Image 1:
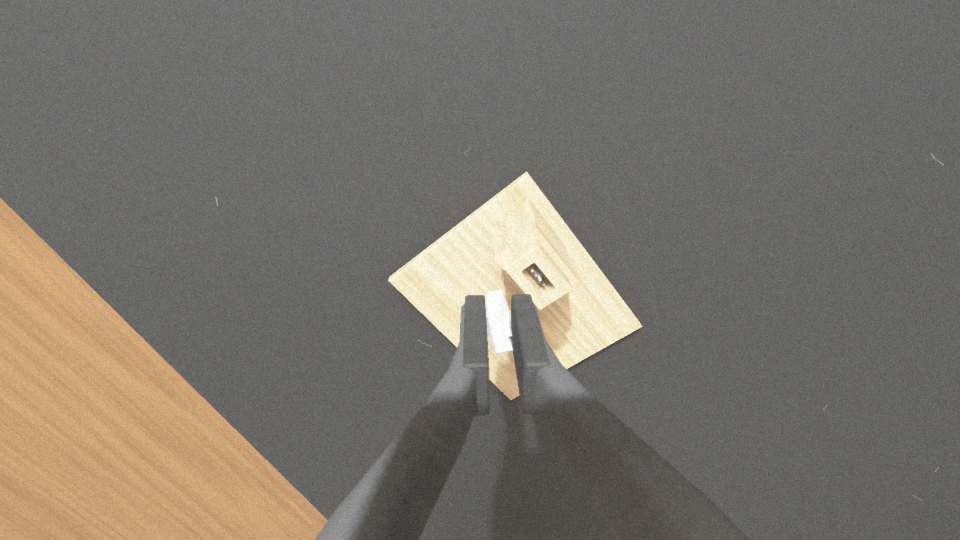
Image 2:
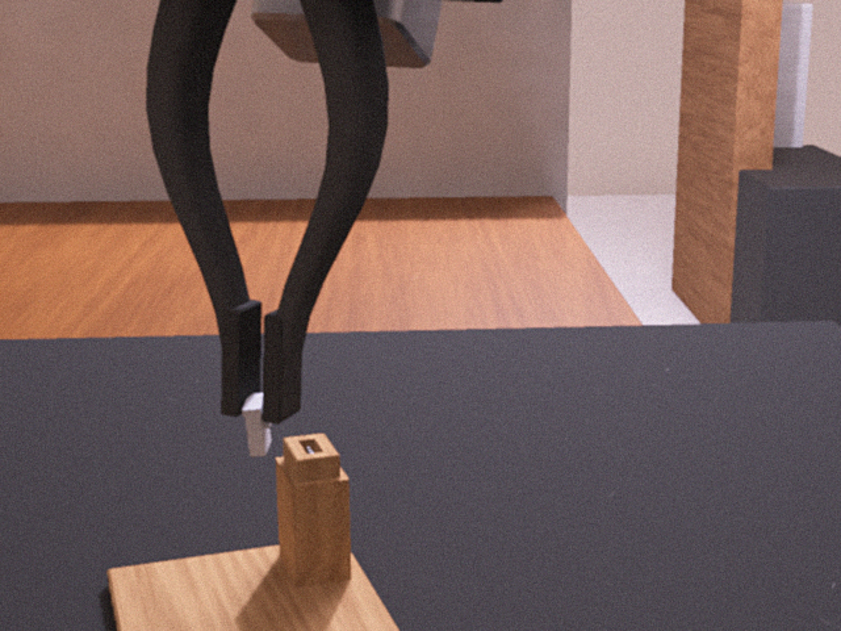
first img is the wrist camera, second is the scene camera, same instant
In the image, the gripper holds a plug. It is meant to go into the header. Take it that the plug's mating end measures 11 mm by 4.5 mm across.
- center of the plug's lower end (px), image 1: (499,304)
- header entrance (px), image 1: (538,280)
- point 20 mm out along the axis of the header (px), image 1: (546,317)
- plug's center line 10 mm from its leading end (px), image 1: (498,325)
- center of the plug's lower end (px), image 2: (261,449)
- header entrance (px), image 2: (310,446)
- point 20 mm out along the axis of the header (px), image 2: (308,380)
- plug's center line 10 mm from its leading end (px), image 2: (256,416)
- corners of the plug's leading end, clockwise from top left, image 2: (256,442), (271,440), (266,456), (250,457)
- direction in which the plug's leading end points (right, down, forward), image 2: [0.09, 0.95, 0.30]
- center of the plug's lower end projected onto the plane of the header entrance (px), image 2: (261,451)
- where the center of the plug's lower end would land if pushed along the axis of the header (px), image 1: (499,303)
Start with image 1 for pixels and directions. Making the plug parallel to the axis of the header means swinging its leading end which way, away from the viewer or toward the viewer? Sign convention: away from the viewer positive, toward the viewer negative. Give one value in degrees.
3
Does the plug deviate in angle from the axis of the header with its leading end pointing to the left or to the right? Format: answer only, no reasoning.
right
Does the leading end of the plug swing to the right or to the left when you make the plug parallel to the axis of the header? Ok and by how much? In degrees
left, 4 degrees
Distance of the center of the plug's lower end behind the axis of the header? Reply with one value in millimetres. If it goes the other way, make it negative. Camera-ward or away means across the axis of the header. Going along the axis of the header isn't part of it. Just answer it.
6.7
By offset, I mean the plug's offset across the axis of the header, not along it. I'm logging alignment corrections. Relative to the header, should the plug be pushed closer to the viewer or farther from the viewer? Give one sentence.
It should be pushed closer to the viewer.
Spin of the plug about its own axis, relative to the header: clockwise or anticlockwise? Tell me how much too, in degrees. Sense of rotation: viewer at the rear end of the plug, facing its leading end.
clockwise, 19 degrees
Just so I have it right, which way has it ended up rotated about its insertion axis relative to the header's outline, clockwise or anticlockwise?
Clockwise
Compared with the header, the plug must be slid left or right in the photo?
Right
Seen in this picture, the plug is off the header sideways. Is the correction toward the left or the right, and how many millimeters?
Toward the right, 12.6 mm
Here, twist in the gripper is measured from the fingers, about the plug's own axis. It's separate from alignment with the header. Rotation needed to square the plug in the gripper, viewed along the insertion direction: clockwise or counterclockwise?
Clockwise
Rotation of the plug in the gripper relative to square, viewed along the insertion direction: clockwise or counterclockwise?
Counterclockwise
